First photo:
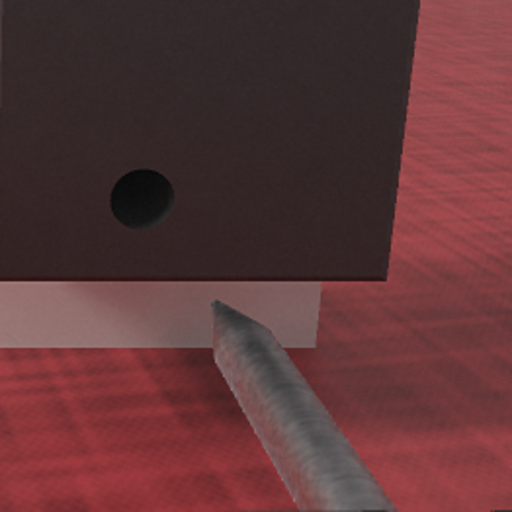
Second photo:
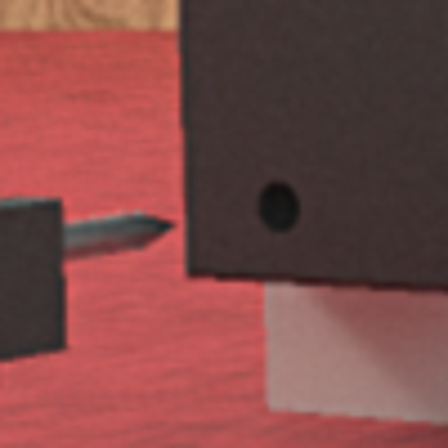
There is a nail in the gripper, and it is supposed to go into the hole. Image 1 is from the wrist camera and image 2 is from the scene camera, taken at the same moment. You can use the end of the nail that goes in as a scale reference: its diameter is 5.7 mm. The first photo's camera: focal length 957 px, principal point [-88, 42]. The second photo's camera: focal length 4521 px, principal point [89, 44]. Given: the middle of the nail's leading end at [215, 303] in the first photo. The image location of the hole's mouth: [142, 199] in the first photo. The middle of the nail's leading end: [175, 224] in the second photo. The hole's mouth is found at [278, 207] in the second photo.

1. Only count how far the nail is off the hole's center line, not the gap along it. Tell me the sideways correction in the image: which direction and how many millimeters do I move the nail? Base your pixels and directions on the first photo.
Left, 1 mm
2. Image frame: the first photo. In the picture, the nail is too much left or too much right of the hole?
Too much right
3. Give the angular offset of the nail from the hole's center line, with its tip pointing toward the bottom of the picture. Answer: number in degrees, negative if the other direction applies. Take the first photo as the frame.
0
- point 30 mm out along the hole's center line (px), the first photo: [216, 320]
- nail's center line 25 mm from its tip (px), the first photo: [322, 471]
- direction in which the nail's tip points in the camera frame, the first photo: [0.00, -0.22, 0.97]
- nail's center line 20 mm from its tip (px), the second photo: [88, 238]
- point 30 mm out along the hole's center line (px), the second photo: [155, 226]
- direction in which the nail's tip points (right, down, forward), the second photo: [0.63, -0.07, 0.77]
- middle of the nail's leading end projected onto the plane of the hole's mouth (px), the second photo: [283, 207]
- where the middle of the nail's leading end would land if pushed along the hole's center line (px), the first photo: [150, 200]
